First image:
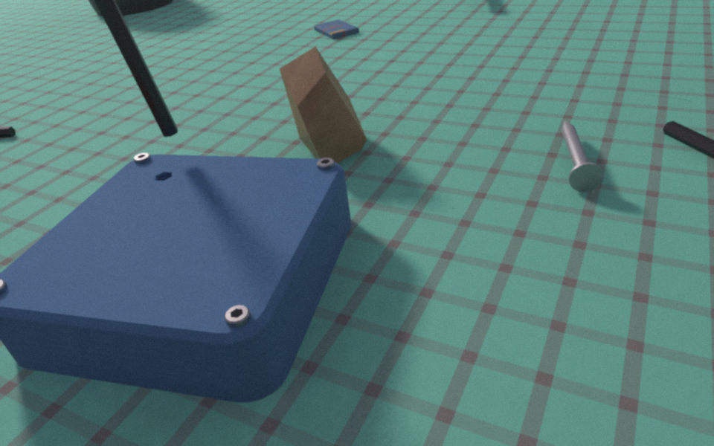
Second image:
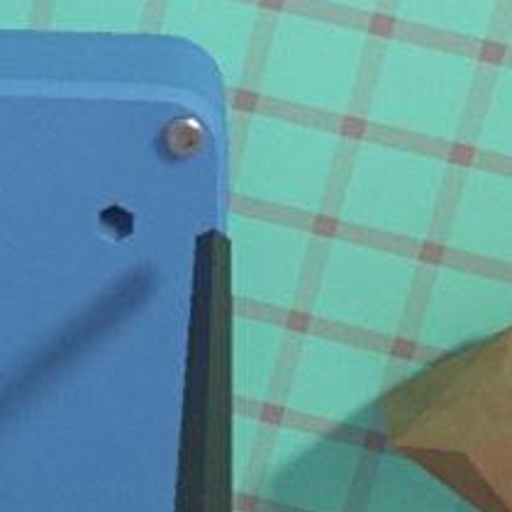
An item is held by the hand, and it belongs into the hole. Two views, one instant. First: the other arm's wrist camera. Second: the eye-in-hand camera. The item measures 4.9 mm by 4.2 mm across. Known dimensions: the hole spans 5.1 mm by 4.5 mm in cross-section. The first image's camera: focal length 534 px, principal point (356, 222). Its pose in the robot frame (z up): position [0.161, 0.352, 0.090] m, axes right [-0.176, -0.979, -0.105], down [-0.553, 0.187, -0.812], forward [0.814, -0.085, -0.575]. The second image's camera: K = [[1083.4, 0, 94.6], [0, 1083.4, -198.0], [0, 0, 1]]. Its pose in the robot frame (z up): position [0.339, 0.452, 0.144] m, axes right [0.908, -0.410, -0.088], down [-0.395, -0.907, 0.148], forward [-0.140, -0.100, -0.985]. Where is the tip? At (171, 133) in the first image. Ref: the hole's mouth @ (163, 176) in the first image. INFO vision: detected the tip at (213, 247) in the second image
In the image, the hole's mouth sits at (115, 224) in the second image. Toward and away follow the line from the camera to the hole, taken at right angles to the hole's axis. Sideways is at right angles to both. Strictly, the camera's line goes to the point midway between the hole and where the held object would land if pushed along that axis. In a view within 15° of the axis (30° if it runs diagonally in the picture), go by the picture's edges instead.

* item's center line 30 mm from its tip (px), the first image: (121, 33)
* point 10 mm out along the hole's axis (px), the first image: (152, 144)
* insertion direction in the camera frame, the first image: [0.11, 0.81, 0.57]
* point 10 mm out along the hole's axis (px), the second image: (109, 270)
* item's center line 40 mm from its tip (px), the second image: (205, 458)
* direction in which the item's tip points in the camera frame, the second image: [0.12, -0.01, 0.99]
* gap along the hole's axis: 7.3 mm
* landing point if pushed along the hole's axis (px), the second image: (212, 214)
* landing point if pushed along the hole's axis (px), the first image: (178, 155)
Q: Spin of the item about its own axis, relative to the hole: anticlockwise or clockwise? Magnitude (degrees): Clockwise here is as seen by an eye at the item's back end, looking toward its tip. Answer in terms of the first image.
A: clockwise, 1.7°
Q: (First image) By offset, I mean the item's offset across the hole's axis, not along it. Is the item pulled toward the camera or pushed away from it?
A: pushed
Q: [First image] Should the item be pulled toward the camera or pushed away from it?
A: pulled
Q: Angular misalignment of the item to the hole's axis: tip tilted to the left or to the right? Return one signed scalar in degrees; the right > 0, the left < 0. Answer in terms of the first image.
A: 7.5
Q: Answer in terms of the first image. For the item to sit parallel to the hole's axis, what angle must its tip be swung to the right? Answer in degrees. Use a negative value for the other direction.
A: -7.5
